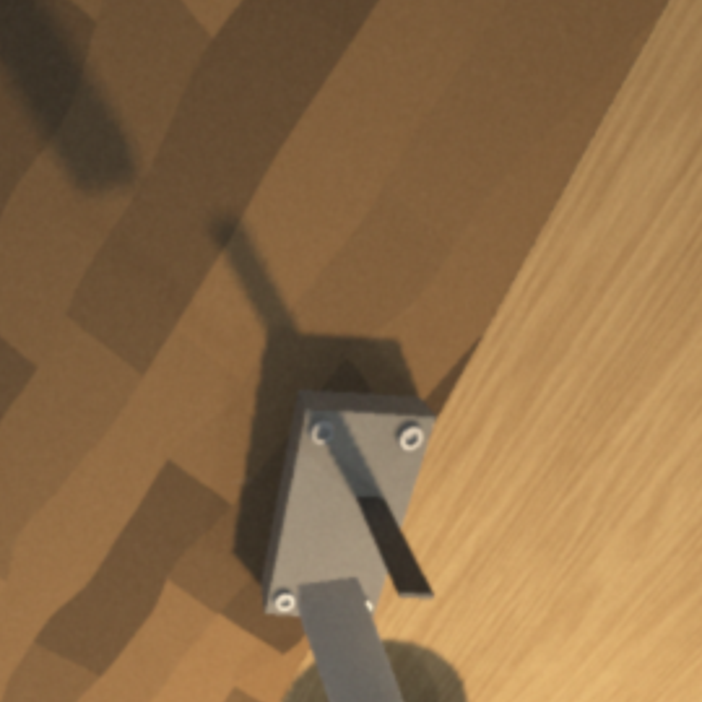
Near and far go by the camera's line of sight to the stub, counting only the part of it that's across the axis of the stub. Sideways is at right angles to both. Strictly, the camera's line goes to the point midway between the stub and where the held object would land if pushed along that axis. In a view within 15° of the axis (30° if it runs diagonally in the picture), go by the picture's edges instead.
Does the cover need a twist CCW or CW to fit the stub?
It needs an 11° twist CW.
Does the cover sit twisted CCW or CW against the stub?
It sits twisted 11° CCW.
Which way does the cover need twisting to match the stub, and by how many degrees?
Clockwise, 11°
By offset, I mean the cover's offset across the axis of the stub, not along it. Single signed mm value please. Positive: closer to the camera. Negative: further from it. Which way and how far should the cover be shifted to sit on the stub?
-14.2
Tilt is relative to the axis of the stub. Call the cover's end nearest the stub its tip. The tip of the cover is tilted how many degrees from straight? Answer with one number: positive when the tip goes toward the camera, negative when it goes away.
+6°
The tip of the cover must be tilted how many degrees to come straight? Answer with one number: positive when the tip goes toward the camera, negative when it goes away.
-6°
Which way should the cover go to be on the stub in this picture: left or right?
right
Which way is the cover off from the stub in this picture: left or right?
left
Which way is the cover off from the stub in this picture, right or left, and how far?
Left, 17.4 mm
